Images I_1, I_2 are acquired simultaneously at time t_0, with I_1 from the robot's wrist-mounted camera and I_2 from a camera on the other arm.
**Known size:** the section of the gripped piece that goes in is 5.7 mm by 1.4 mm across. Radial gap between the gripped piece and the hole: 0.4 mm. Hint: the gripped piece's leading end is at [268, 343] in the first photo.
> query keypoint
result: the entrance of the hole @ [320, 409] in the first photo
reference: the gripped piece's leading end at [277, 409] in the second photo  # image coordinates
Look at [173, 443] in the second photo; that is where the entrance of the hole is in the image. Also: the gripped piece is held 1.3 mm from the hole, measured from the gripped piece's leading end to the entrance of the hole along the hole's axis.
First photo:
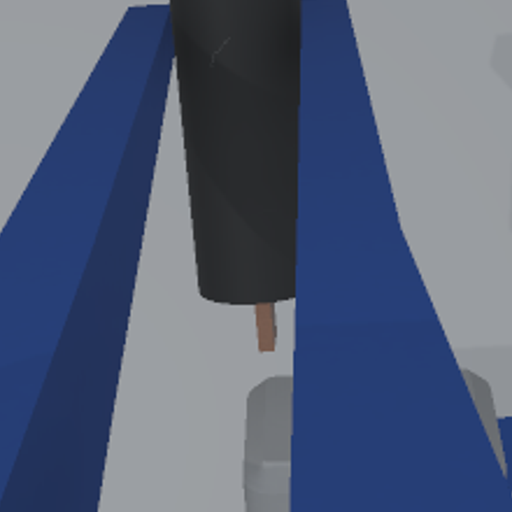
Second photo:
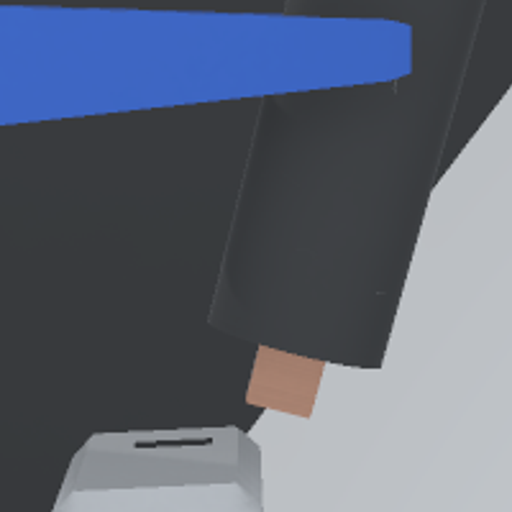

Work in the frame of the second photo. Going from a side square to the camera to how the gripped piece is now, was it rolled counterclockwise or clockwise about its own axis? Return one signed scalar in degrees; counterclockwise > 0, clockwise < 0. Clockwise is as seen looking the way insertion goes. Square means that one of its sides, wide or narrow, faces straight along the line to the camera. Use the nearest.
+4.0
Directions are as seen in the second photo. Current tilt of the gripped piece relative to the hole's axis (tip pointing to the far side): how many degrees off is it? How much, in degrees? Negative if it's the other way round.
-1.8
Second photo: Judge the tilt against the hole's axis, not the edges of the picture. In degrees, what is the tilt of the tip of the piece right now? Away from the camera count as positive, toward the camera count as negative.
-1.8°
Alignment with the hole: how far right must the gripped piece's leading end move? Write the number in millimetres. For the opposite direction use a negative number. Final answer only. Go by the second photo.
-8.8
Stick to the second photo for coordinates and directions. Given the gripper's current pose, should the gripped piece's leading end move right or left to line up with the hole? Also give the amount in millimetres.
8.8 mm left
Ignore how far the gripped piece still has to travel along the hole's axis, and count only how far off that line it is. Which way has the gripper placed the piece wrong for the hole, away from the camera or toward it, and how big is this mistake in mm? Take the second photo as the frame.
Away from the camera, 4.4 mm.
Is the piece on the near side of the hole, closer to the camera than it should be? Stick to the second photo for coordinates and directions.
No
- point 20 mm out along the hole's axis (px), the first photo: [307, 205]
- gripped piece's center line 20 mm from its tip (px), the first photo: [247, 128]
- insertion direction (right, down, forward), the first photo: [0.07, 0.91, 0.41]
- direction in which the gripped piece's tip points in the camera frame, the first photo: [0.09, 0.99, 0.12]
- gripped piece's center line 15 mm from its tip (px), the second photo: [324, 231]
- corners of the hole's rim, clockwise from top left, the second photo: [135, 442], [212, 438], [212, 444], [133, 448]
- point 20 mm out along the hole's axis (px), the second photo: [156, 191]
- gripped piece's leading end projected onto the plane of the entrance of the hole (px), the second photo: [278, 424]
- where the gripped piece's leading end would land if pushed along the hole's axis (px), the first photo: [269, 355]
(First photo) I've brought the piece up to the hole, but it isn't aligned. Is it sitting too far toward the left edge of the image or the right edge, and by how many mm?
The left edge, 4.2 mm
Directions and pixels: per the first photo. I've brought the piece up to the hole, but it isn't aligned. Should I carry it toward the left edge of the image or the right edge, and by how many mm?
The right edge, 4.2 mm
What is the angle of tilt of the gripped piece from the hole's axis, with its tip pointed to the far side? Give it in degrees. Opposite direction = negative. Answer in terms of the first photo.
-17.3
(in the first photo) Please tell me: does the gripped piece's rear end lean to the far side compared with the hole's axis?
yes
